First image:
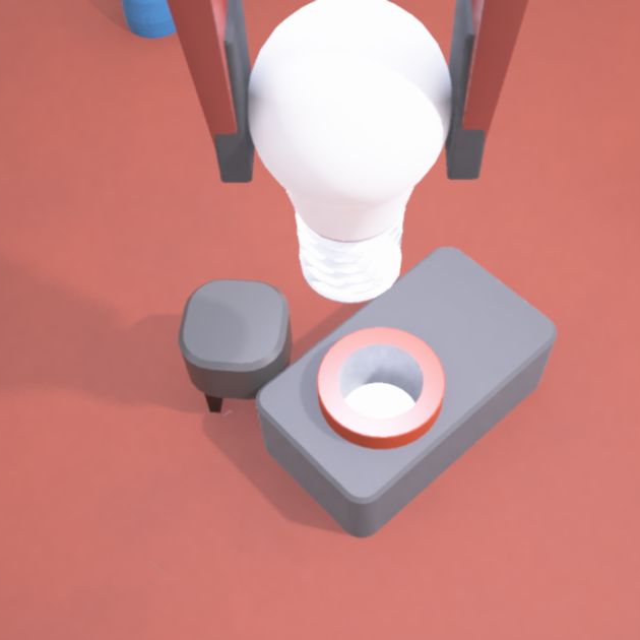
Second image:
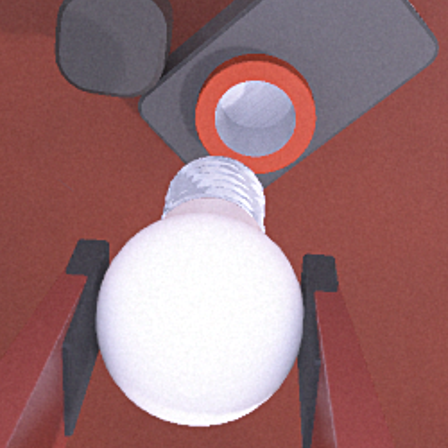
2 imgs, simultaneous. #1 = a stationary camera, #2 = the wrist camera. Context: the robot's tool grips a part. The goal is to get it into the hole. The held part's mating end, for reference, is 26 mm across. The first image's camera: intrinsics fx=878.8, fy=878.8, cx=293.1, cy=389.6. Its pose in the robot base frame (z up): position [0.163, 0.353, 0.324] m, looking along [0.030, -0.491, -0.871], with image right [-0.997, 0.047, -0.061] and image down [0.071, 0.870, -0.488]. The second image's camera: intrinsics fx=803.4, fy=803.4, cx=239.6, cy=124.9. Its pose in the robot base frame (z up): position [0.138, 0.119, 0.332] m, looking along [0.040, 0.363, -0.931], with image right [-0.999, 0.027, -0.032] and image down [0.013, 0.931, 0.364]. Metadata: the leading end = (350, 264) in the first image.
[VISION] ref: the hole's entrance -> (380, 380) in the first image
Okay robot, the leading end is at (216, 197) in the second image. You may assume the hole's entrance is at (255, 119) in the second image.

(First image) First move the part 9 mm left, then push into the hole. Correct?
Not yet. That move goes the wrong way. Move the part 9 mm right. Then push it straight in.
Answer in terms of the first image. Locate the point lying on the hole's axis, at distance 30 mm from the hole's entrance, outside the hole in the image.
(383, 328)
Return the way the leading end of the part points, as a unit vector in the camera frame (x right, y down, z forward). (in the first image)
[0.06, 0.49, 0.87]
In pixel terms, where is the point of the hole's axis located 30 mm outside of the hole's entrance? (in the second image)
(253, 155)
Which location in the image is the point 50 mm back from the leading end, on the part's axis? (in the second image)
(201, 306)
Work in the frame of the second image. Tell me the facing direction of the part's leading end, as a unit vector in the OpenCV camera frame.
[0.03, -0.36, 0.93]
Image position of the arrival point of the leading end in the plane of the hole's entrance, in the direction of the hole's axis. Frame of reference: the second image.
(227, 117)
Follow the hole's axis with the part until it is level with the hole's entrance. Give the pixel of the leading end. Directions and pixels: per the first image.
(350, 380)
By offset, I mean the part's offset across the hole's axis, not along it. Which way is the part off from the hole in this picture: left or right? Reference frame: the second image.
left
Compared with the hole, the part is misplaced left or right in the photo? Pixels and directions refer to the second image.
Left
